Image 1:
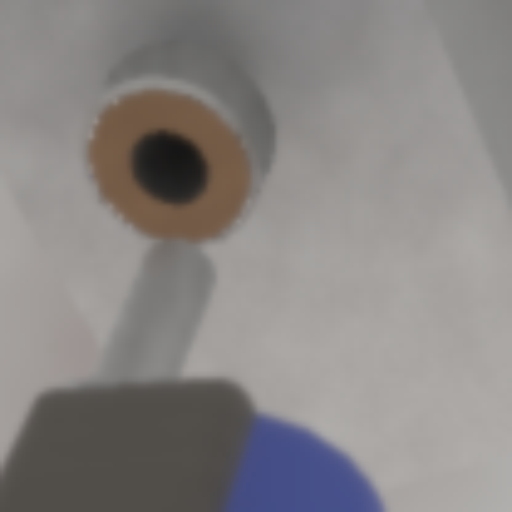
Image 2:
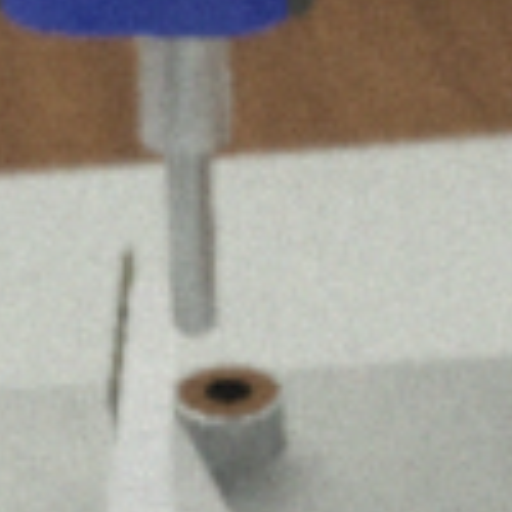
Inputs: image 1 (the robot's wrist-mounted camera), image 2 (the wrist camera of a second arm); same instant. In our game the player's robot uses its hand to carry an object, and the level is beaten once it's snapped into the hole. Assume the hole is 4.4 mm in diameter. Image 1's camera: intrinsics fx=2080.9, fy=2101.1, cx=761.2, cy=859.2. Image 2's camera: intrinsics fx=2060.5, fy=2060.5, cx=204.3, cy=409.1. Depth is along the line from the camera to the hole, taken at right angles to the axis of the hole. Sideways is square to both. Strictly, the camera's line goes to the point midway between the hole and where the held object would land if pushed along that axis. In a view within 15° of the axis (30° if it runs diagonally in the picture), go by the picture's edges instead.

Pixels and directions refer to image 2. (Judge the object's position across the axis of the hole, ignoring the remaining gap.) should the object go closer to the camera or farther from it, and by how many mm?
farther from the camera, 1 mm
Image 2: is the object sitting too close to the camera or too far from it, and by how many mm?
too close to the camera, 1 mm
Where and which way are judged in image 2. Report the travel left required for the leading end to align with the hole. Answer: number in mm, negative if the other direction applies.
-3
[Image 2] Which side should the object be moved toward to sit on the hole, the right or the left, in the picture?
right
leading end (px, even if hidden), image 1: [181, 267]
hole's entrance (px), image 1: [169, 168]
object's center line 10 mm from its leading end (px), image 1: [142, 360]
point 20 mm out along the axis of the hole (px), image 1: [87, 346]
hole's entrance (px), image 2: [228, 391]
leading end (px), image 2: [195, 328]
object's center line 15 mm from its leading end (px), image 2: [188, 171]
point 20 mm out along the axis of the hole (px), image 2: [221, 187]
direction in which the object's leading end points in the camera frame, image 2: [0.04, 0.85, 0.52]
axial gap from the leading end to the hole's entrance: 7 mm
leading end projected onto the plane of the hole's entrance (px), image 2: [198, 398]
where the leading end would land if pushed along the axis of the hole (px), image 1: [206, 208]
